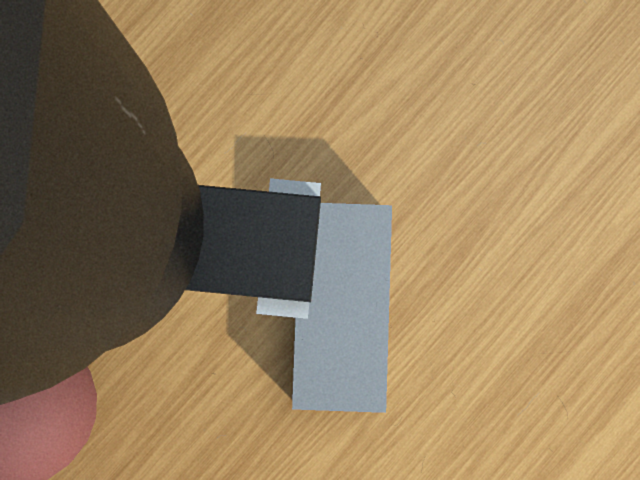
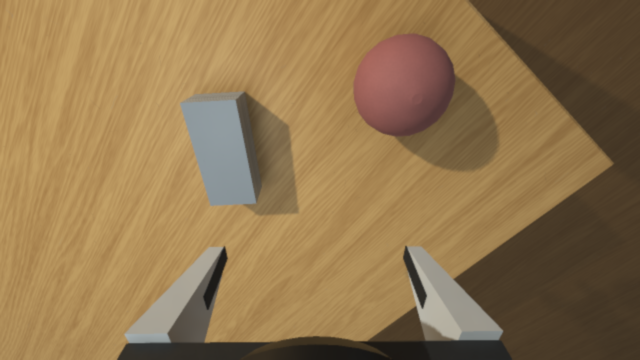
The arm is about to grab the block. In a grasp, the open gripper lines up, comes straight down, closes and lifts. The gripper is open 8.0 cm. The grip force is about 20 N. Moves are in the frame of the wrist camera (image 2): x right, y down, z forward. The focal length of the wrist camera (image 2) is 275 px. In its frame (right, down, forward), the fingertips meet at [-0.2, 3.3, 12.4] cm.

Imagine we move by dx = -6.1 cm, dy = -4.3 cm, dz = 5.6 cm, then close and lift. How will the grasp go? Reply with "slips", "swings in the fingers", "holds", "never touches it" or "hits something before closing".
never touches it

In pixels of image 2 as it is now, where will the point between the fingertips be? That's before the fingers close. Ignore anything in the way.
[224, 163]

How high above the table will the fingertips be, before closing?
2.9 cm

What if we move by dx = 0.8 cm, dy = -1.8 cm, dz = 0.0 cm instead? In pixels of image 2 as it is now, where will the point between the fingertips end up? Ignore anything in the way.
[334, 211]

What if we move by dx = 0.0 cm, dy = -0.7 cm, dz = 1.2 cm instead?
[316, 231]

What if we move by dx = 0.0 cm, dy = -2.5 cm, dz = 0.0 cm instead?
[315, 196]
